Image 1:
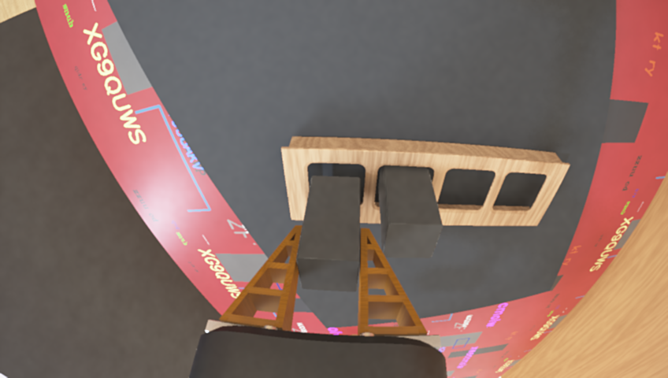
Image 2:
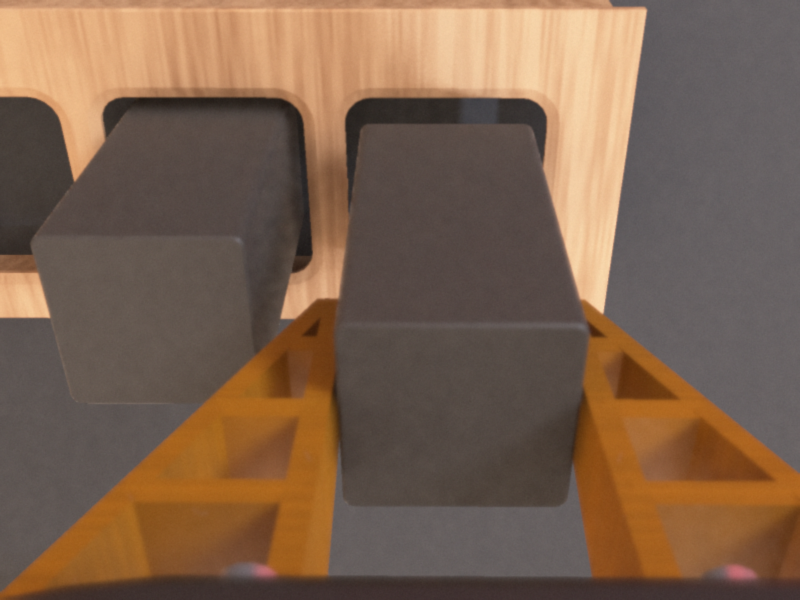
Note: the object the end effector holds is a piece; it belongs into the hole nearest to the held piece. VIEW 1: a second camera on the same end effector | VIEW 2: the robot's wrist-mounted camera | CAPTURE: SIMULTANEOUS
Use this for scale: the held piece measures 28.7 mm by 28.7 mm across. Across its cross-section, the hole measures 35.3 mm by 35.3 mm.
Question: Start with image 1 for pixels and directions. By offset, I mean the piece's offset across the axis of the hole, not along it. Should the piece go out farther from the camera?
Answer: No
